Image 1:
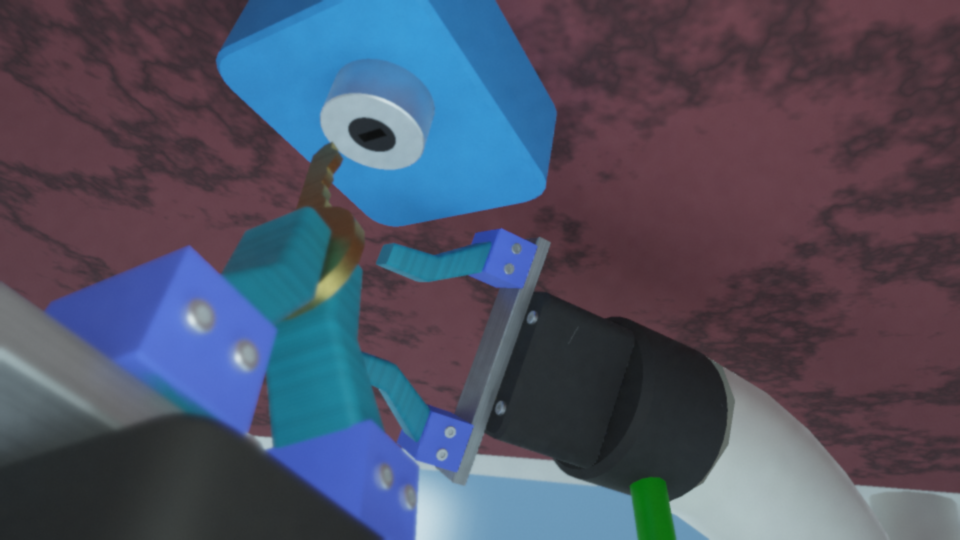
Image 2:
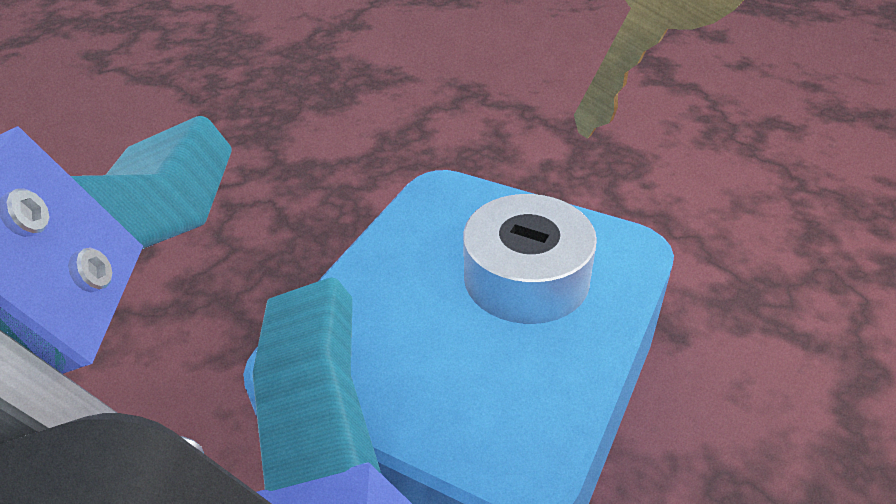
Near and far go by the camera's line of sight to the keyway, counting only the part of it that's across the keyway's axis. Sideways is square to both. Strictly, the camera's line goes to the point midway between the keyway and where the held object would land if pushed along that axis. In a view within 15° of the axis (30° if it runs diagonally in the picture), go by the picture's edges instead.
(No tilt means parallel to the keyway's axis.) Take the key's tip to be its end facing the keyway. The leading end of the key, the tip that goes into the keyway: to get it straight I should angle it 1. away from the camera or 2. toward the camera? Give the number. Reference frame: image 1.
2
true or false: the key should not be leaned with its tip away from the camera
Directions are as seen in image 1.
true
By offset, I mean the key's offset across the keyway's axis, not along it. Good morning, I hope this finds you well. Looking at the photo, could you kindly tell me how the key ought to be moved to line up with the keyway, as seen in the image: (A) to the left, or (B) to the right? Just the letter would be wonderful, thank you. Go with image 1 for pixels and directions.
B
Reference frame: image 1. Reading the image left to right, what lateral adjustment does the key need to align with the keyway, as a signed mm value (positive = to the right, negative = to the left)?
+8.6 mm
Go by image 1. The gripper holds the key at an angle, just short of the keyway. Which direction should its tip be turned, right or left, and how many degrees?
Right, 4 degrees
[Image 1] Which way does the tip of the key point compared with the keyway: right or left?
Left
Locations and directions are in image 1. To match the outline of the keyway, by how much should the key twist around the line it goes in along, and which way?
Anticlockwise, 5°.
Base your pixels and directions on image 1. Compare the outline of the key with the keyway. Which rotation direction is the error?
Clockwise
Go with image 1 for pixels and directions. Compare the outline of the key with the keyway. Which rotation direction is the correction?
Counterclockwise
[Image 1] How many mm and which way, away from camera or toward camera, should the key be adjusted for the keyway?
13.6 mm away from the camera.
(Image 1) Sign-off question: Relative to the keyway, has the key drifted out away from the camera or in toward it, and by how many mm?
In toward the camera, 13.6 mm
